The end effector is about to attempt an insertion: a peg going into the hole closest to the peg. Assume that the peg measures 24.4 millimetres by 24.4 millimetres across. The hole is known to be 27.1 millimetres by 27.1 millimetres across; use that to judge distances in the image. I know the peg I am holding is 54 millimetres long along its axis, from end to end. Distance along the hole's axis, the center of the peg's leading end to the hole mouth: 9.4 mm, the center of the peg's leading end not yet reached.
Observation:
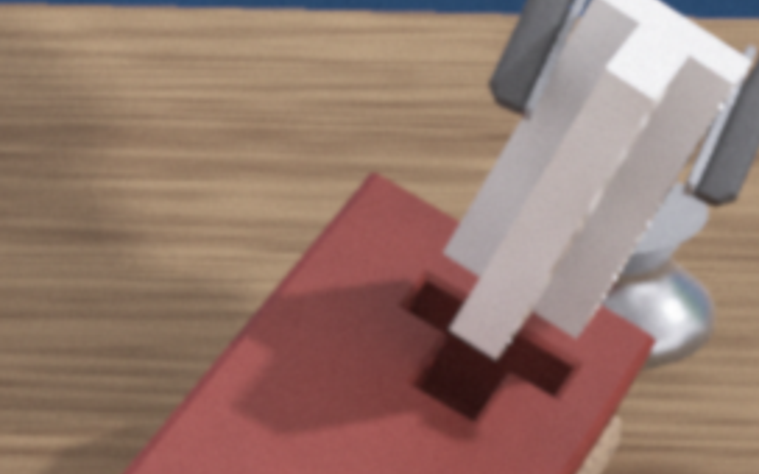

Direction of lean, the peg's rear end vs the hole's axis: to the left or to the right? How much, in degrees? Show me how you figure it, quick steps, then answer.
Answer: Tip at (500, 307)
50 mm back along its center line: (645, 67)
If it were straight, that would be at (634, 60)
The difference has a component of 13.1 px to the right
At about 6.82 px/mm, that's 13.1 / 6.82 = 1.9 mm
Its rear end leans asin(1.9 / 50) = 2° that way, so its tip points to the left
Answer: 2° right
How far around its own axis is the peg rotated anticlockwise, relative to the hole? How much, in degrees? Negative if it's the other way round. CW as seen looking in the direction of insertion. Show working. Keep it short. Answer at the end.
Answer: Across its tip, its midline runs from (433, 264) to (567, 351)
Matched to the hole, that would run from (433, 265) to (567, 350)
So it's rolled about 1° clockwise
Answer: -1
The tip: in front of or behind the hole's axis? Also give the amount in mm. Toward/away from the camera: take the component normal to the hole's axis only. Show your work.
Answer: Tip at (500, 307), hole at (474, 359)
Gap along the axis ≈ 9.4 mm
Pushed straight in, it lands at (476, 352)
Its miss has a component of 7.1 px away from the viewer
Scale that way ≈ 3.69 px/mm
Offset = 7.1 / 3.69 = 1.9 mm
Answer: 1.9 mm behind
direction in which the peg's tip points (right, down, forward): [-0.48, 0.70, 0.52]
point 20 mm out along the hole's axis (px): (525, 263)
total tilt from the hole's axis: 2°
